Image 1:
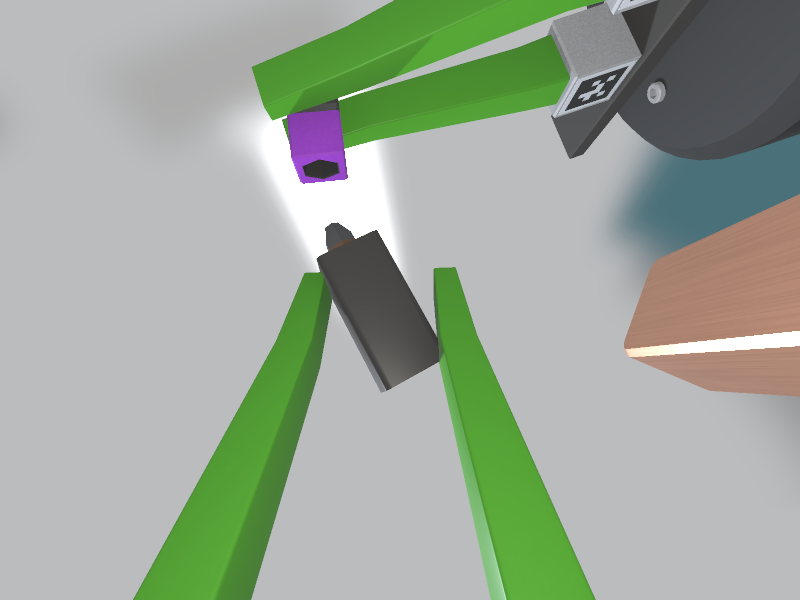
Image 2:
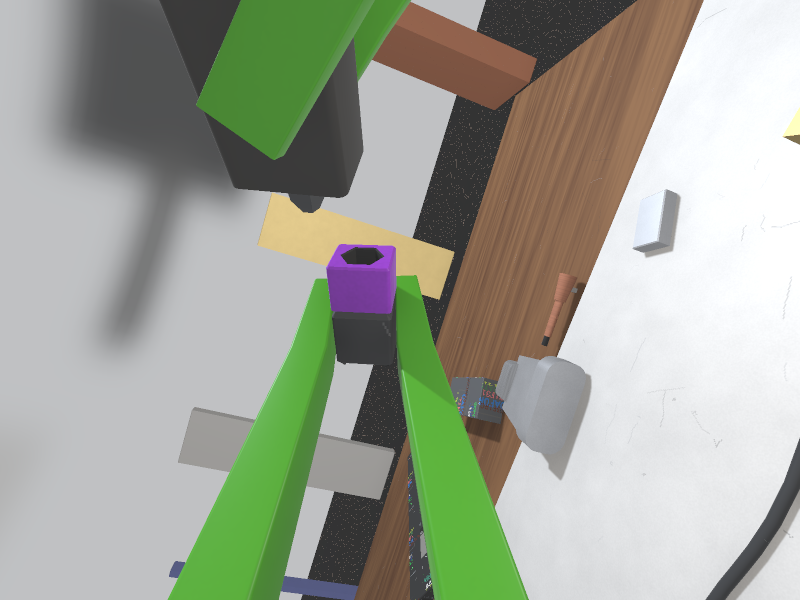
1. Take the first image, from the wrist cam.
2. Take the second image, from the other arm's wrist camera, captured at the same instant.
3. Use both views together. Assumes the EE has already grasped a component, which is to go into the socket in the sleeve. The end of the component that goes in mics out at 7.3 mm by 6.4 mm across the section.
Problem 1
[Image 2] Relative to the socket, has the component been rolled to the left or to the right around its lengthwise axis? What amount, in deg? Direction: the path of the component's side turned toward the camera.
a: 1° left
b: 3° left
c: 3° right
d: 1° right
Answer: b
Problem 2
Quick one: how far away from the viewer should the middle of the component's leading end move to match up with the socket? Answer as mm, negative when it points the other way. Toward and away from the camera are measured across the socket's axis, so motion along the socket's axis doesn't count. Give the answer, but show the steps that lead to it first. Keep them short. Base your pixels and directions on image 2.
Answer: Image 2: leading end at (310, 207), socket at (362, 255)
Image 1: leading end at (331, 226), socket at (321, 169)
Let g be the gap along the axis, d the offset away from image 2's camera, and s the offset to the right in image 2
s ≈ -8.7 mm
In image 2 it looks 9.2 mm out along the axis: 0.9 g + 0.43 d + 0.03 s = 9.2
In image 1 it looks 0.8 mm across the axis (right is positive): -0.95 d - 0.32 s = 0.8
Solving: g = 9.5 mm, d = 2.1 mm
Answer: -2.1
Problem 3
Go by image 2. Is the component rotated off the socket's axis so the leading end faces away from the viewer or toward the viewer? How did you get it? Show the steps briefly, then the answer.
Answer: If it were straight, the component would be seen about 71° from end-on
It's seen about 51° from end-on
Its back end leans 71 - 51 = 20° toward the viewer, so its leading end points away from the viewer
Answer: Away
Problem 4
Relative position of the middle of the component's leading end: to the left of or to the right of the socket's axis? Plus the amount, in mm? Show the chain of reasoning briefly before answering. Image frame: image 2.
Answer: Leading end at (310, 207), socket at (362, 255)
Gap along the axis ≈ 9.5 mm
Pushed straight in, it lands at (316, 254)
Its miss has a component of 45.6 px to the left
Scale that way ≈ 5.24 px/mm
Offset = 45.6 / 5.24 = 8.7 mm
Answer: Left, 8.7 mm
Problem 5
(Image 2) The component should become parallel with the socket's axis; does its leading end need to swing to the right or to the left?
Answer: Left
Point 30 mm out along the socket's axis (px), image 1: (337, 307)
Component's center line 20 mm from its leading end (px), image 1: (371, 301)
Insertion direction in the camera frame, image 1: [-0.14, -0.98, 0.17]
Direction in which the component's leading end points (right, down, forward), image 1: [-0.48, -0.86, 0.16]
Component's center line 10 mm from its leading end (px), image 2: (299, 158)
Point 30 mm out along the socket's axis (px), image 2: (350, 78)
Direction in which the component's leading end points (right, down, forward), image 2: [0.01, 0.61, 0.79]
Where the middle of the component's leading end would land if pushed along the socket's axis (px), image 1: (327, 188)
